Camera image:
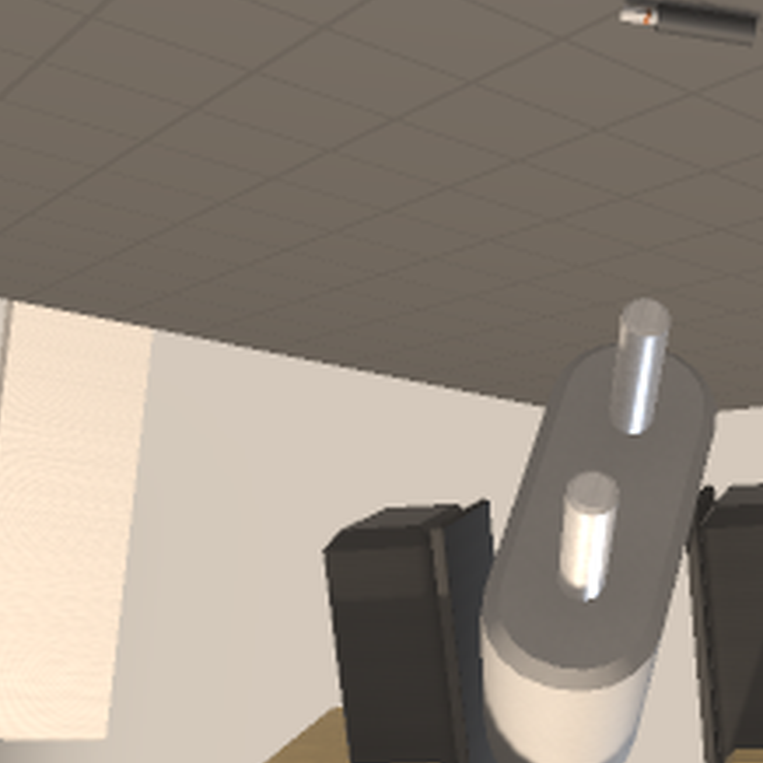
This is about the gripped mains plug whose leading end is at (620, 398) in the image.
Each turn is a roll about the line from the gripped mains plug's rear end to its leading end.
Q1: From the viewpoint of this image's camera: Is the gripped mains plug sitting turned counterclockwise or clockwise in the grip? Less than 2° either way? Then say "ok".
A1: clockwise

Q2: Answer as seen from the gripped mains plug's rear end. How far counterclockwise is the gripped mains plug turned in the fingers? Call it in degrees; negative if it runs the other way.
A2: 12.1

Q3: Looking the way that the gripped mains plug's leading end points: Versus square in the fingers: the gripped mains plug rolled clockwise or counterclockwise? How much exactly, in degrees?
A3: counterclockwise, 12.1°

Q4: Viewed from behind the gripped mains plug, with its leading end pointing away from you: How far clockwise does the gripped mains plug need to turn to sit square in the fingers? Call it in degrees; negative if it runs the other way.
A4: 12.1
